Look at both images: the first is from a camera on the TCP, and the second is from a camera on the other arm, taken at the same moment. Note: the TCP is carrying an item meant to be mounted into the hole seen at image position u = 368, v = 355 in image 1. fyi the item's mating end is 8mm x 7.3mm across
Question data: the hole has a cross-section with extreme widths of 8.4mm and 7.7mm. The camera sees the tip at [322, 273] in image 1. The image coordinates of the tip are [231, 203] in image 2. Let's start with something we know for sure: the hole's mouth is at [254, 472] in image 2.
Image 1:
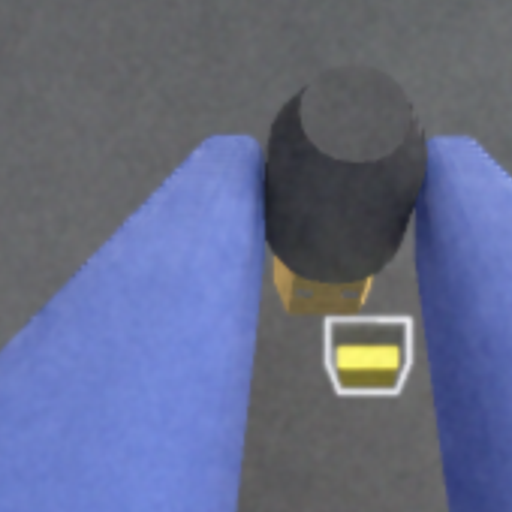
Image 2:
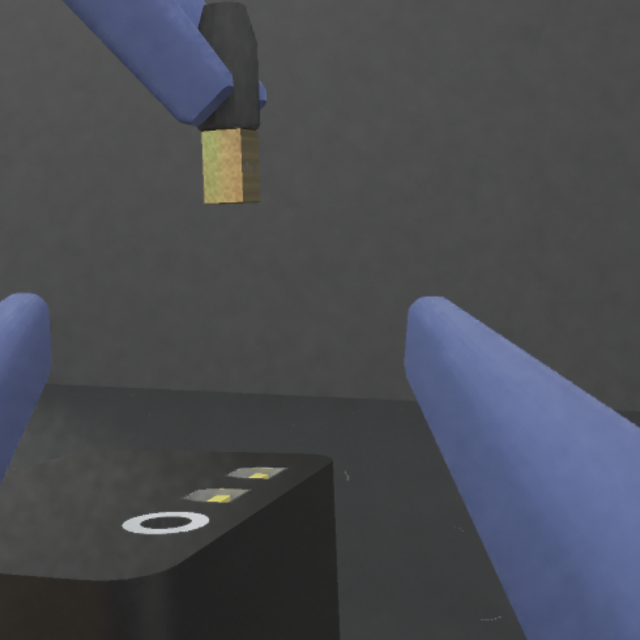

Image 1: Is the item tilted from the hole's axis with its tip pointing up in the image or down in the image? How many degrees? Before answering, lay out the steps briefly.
Tip at [322, 273]
30 mm back along its center line: [353, 121]
If it were straight, that would be at [321, 138]
The difference has a component of 18.1 px up in the image
At about 14.77 px/mm, that's 18.1 / 14.77 = 1.2 mm
Its rear end leans asin(1.2 / 30) = 2° that way, so its tip points down in the image
Answer: Down, 2°
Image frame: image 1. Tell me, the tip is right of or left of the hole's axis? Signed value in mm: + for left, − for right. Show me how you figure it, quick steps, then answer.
Tip at [322, 273], hole at [368, 355]
Gap along the axis ≈ 44.5 mm
Pushed straight in, it lands at [323, 389]
Its miss has a component of 44.3 px left
Scale that way ≈ 9.21 px/mm
Offset = 44.3 / 9.21 = 4.8 mm
Answer: +4.8
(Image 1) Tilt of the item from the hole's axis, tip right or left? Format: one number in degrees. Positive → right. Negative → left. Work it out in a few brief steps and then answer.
Tip at [322, 273]
30 mm back along its center line: [353, 121]
If it were straight, that would be at [321, 138]
The difference has a component of 32.2 px right
At about 15.82 px/mm, that's 32.2 / 15.82 = 2.0 mm
Its rear end leans asin(2.0 / 30) = 4° that way, so its tip points left
Answer: -4
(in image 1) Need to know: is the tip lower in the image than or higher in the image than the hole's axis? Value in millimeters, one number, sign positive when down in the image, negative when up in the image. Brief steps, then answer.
Tip at [322, 273], hole at [368, 355]
Gap along the axis ≈ 44.5 mm
Pushed straight in, it lands at [323, 389]
Its miss has a component of 33.7 px down in the image
Scale that way ≈ 9.0 px/mm
Offset = 33.7 / 9.0 = 3.7 mm
Answer: +3.7
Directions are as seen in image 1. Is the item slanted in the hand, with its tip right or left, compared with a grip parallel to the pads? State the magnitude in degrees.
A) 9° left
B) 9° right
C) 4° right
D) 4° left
D
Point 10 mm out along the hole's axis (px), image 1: [370, 333]
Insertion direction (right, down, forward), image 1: [-0.02, 0.28, 0.96]
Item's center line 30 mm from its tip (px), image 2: [224, 14]
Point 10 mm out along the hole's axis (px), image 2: [251, 413]
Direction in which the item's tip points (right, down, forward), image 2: [0.04, 0.98, 0.18]
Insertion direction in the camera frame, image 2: [0.05, 0.99, 0.10]
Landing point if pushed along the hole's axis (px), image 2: [244, 466]
